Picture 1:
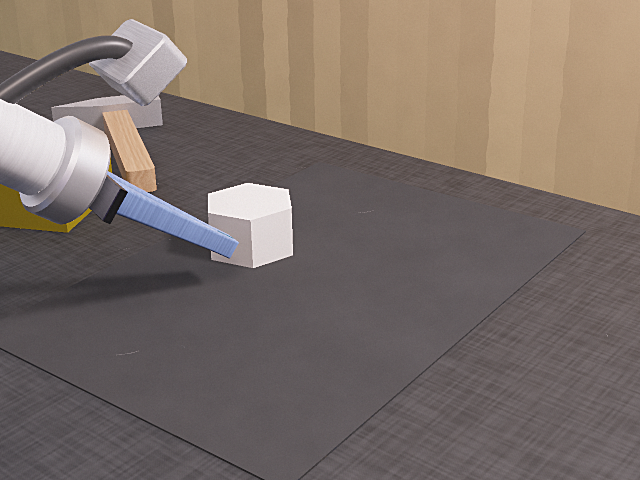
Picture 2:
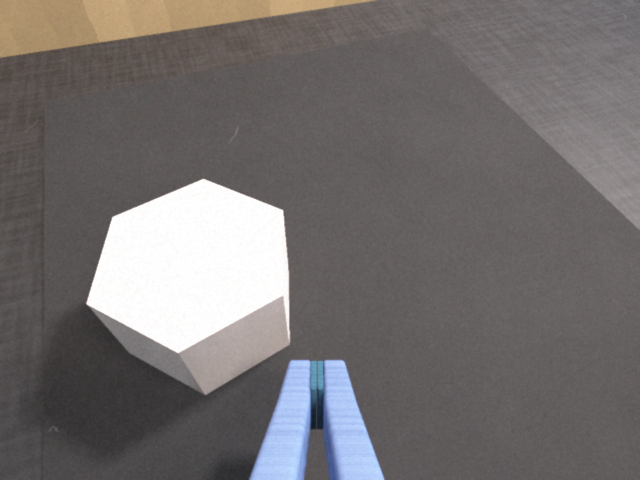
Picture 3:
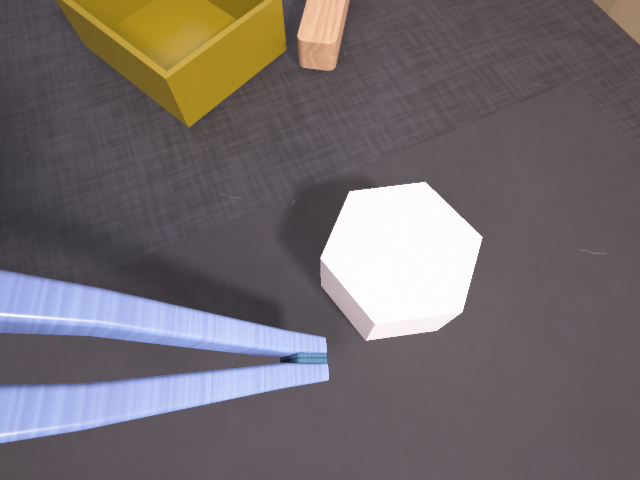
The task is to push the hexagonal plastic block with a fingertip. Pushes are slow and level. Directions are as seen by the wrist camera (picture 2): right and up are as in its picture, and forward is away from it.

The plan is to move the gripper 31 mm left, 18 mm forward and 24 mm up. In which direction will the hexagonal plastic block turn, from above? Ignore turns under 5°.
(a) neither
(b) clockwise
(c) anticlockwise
a

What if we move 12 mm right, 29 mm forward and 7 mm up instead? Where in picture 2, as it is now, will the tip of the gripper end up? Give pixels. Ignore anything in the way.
(349, 336)

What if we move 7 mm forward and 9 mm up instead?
(317, 344)
